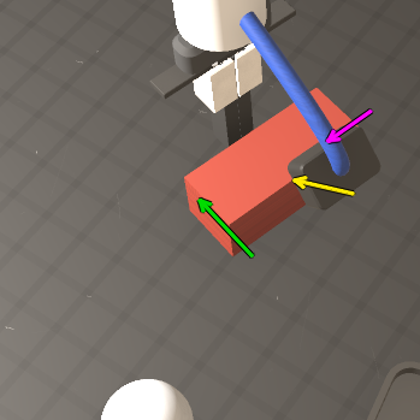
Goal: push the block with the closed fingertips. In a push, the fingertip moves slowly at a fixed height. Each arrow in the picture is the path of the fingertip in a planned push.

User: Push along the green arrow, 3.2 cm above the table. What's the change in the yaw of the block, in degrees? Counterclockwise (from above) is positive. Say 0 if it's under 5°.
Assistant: -32
